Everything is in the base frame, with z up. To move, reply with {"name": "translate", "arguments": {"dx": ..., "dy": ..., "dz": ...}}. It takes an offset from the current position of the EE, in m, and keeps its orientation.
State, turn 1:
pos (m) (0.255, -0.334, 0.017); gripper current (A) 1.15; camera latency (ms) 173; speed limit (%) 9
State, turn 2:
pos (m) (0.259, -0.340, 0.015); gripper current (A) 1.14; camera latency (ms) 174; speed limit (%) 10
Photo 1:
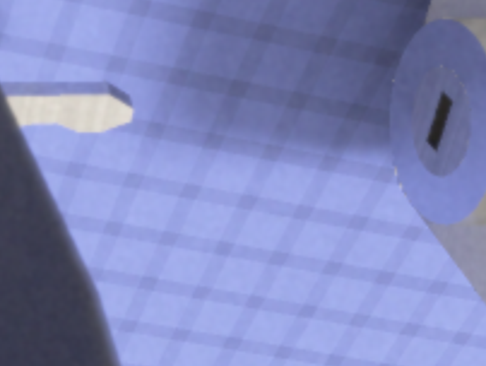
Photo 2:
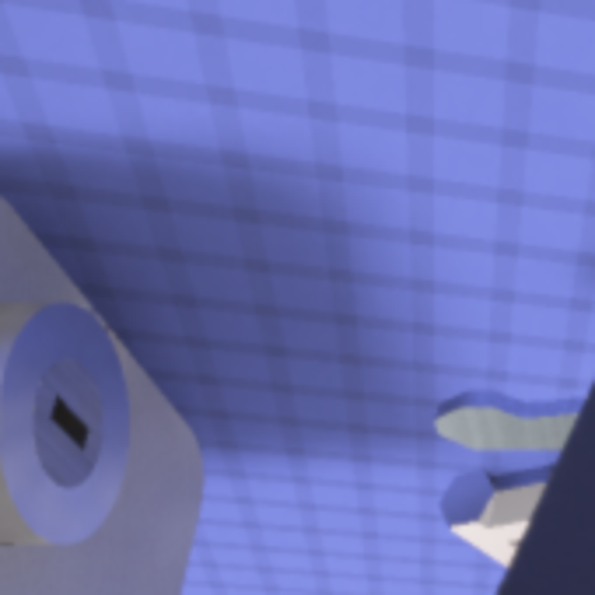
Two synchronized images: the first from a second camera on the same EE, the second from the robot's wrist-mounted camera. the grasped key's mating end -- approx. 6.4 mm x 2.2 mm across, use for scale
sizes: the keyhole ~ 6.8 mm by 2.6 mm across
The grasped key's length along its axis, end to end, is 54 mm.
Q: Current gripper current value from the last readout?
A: 1.14 A
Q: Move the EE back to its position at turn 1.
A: {"name": "translate", "arguments": {"dx": -0.004, "dy": 0.006, "dz": 0.002}}
